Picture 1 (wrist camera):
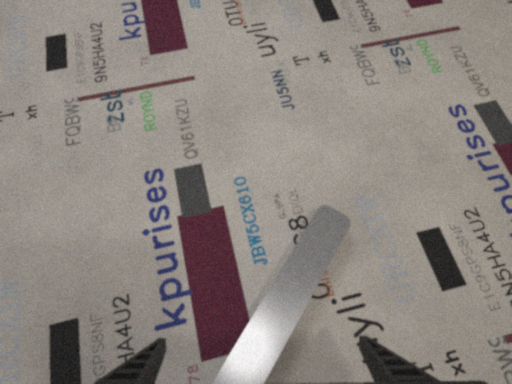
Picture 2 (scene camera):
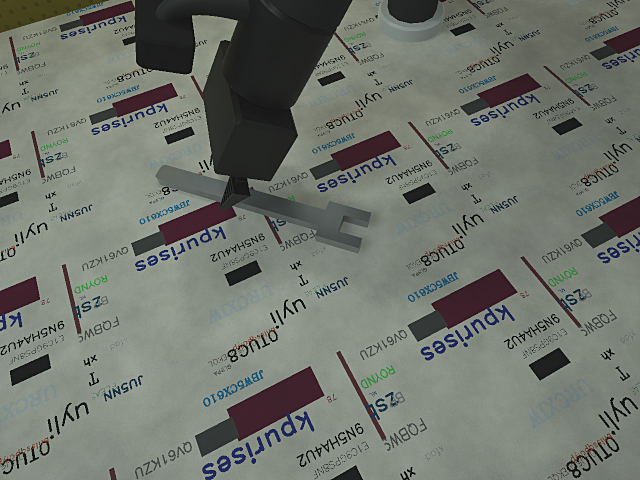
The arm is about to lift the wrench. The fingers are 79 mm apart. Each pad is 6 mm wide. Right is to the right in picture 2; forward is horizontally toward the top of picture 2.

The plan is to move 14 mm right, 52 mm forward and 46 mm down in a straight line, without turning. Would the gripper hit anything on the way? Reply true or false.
true
